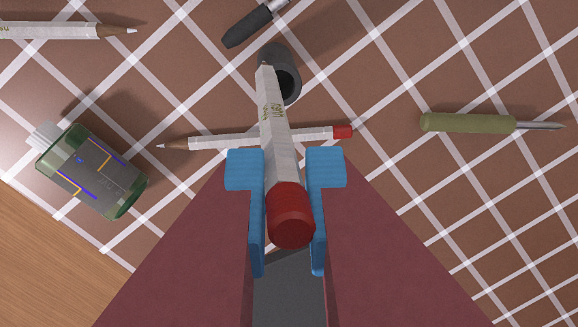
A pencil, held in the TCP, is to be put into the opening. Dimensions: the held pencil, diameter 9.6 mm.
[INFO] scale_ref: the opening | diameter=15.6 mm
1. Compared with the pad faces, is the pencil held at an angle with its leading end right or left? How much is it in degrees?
4 degrees left
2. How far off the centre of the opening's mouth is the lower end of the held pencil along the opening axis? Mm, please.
1.2 mm
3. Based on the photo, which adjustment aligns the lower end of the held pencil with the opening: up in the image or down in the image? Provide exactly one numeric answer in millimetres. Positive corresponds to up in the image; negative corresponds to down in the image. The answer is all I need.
-12.2
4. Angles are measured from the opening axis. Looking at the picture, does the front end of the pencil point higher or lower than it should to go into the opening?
higher
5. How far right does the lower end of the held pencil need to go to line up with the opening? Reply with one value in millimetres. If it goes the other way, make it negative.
7.6
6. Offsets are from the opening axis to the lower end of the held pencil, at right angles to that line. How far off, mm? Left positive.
7.6 mm
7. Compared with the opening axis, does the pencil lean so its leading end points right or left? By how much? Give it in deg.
1 degree left
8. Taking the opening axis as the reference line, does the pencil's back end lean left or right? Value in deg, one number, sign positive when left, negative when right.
-1
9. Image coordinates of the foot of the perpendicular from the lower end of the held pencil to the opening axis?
(279, 86)
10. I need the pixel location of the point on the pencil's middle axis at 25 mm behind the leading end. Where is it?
(266, 76)
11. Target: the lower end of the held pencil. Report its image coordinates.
(263, 61)
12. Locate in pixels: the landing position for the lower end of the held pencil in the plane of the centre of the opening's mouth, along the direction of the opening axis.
(263, 61)
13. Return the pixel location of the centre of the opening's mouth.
(279, 85)
